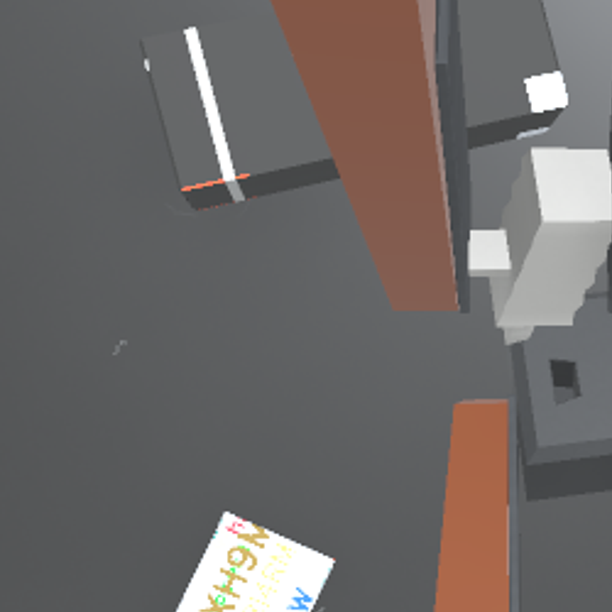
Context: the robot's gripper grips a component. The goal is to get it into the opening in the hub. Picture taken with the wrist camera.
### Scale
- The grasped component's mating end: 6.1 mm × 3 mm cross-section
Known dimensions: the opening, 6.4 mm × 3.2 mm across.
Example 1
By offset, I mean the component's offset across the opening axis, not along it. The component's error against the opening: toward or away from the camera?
Away

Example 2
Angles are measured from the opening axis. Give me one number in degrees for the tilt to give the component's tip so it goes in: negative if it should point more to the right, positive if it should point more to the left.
-12°

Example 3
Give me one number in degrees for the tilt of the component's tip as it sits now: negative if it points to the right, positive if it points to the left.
+12°

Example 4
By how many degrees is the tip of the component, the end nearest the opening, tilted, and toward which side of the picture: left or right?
12° to the left

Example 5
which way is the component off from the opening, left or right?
left

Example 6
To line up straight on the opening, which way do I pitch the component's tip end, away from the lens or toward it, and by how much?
Away from the lens, 2°

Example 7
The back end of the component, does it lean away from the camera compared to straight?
Yes

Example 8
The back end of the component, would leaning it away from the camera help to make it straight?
No
